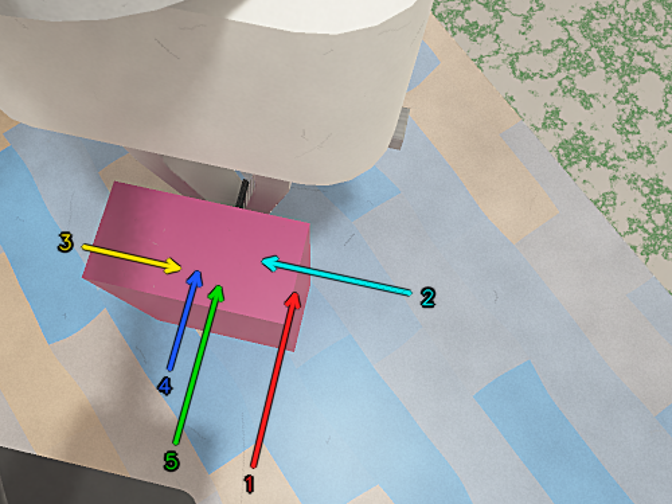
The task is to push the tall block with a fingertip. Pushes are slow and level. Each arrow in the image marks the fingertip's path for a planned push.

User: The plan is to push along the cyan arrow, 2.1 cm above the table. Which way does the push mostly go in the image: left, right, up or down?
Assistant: left

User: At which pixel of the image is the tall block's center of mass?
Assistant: (219, 281)

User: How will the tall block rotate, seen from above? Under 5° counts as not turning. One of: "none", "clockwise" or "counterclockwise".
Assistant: counterclockwise
